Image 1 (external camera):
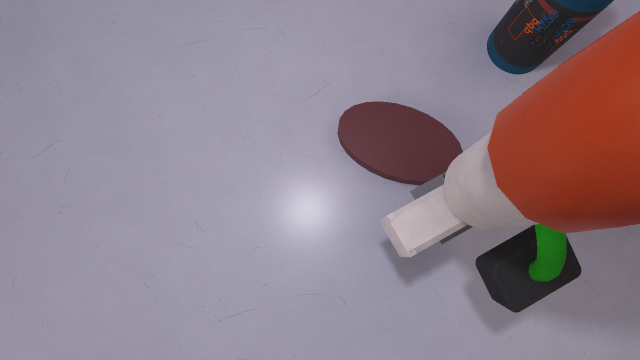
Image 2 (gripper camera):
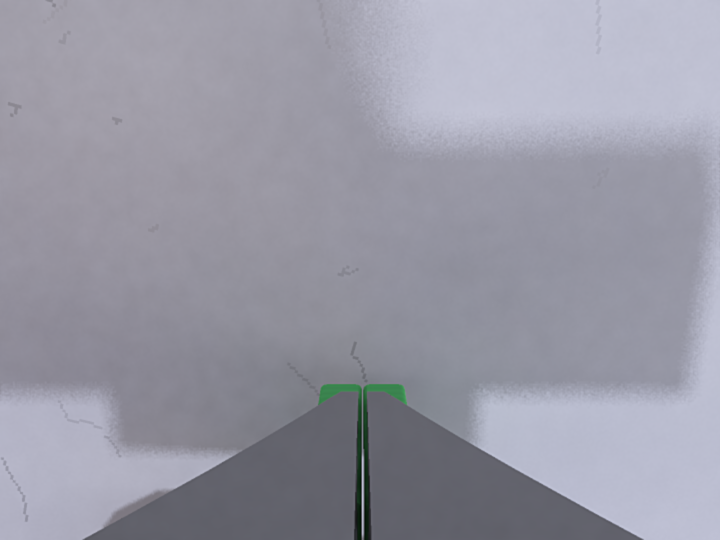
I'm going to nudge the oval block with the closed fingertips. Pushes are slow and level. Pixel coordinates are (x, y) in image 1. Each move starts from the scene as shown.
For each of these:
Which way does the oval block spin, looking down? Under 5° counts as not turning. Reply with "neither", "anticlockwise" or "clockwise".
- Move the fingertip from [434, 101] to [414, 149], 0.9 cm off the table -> clockwise
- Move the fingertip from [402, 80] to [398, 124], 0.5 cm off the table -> neither
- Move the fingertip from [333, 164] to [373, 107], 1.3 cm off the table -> clockwise
